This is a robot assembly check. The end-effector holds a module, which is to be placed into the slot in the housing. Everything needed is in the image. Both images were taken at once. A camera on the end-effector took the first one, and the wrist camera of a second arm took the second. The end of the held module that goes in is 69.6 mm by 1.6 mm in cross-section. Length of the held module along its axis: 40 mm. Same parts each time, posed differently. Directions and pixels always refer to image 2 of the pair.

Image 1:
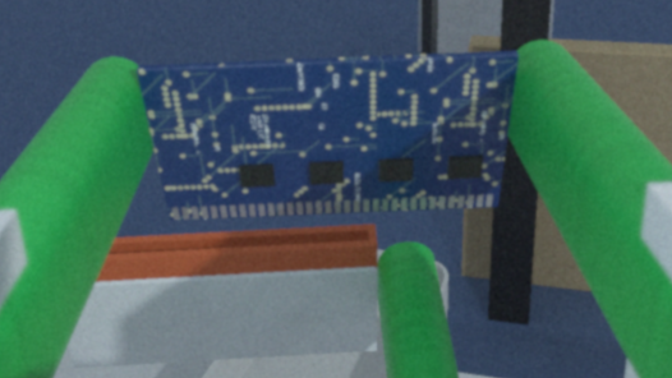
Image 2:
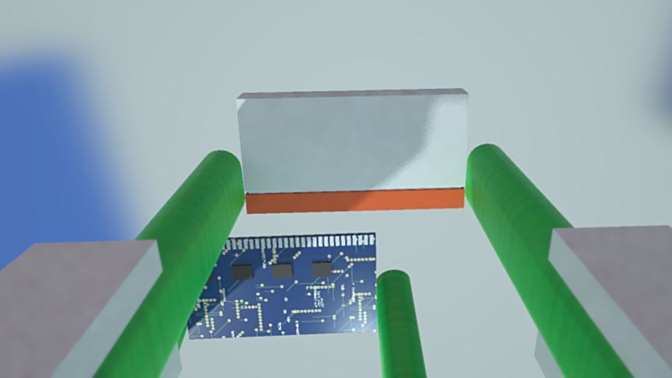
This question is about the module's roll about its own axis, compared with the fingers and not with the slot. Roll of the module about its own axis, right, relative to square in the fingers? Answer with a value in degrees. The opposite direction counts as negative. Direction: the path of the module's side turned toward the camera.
0

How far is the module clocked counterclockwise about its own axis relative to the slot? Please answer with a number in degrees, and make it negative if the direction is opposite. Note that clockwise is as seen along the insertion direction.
-1

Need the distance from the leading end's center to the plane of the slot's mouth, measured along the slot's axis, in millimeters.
9 mm

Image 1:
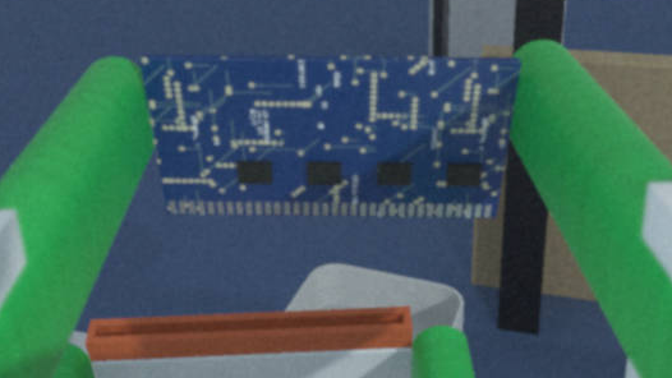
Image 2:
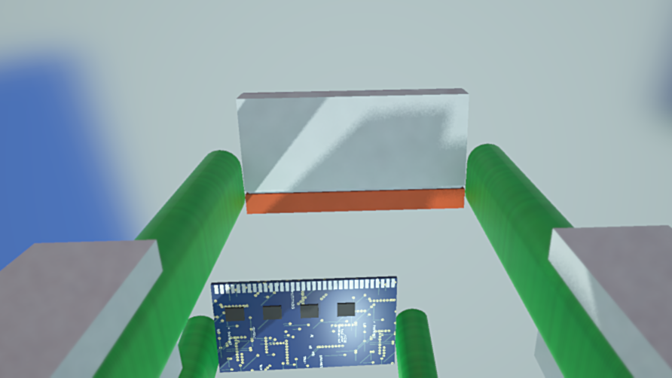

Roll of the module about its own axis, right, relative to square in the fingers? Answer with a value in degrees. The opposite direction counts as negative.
3

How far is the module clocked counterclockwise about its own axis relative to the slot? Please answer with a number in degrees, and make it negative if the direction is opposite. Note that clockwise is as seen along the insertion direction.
-3

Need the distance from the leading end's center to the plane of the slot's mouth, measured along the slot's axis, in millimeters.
30 mm

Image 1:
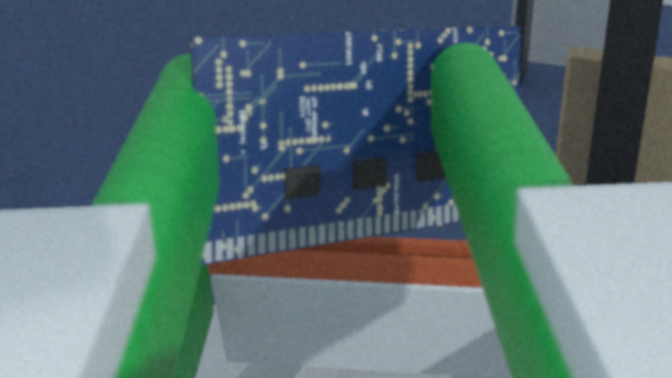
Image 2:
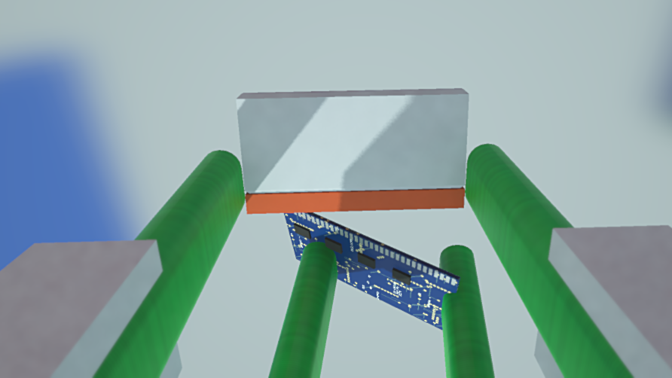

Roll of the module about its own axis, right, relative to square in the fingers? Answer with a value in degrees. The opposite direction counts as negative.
-25

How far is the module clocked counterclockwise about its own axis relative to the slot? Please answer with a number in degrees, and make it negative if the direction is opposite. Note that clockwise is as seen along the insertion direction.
31

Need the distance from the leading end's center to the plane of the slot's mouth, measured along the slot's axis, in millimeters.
9 mm

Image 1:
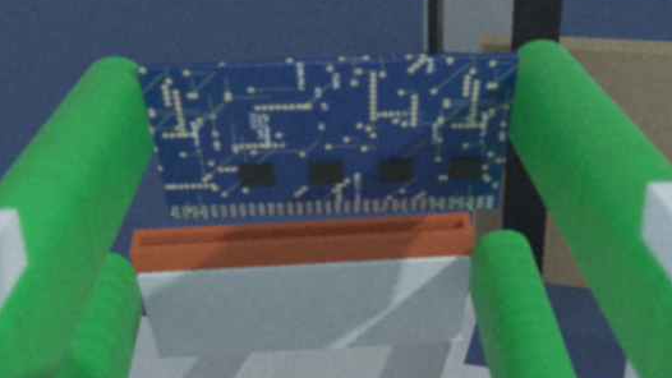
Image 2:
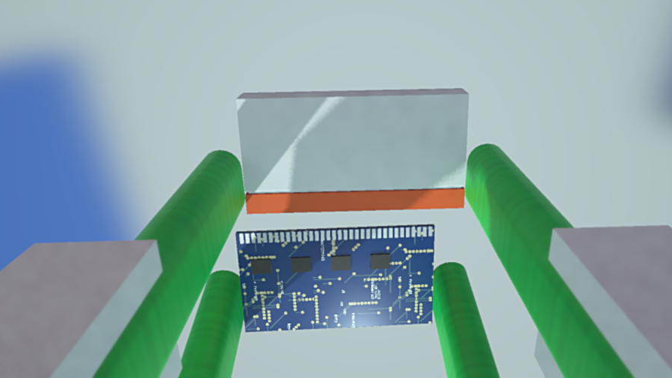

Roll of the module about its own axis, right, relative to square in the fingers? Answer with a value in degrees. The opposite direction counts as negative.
1

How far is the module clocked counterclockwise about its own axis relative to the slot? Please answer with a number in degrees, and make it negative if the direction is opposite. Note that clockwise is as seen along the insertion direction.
-1

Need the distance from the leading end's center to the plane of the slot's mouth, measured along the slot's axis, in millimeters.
7 mm
